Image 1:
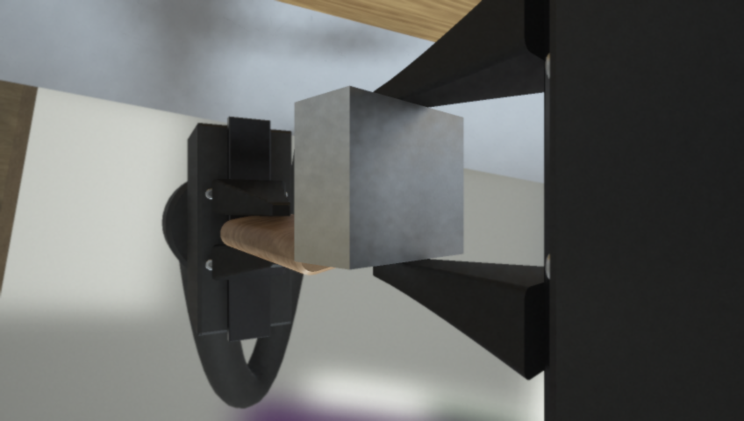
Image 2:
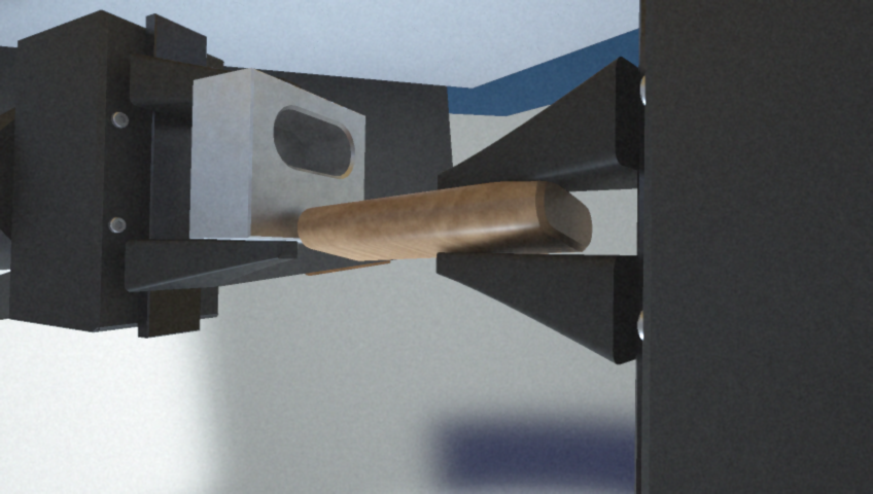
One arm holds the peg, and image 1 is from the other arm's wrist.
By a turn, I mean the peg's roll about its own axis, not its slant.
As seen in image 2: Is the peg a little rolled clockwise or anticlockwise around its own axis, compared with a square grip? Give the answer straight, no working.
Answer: Clockwise

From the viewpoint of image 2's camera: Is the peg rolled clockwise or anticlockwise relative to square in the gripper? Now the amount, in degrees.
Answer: Clockwise, 11°

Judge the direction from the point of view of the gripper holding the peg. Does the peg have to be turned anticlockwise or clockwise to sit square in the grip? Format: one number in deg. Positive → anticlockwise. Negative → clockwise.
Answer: 11
